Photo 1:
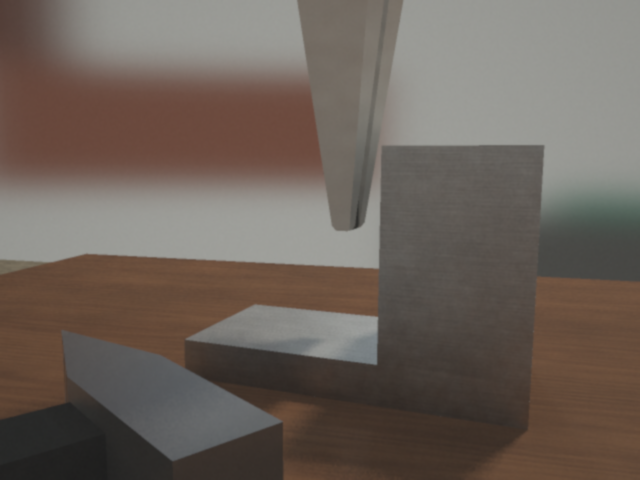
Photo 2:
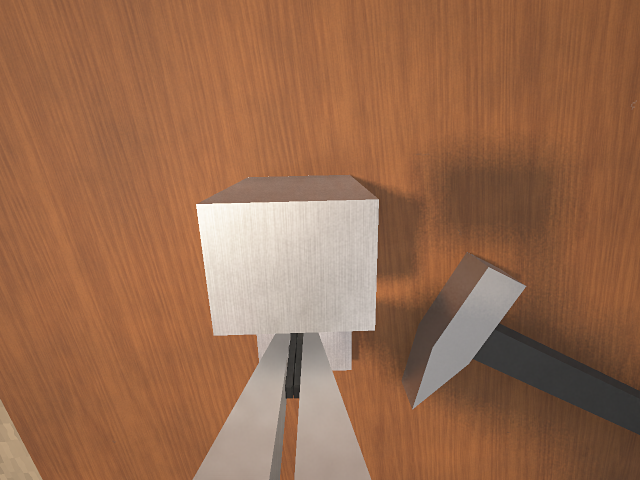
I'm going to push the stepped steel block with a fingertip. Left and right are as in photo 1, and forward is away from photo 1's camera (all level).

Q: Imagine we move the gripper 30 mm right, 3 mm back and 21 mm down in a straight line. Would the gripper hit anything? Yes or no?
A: Yes
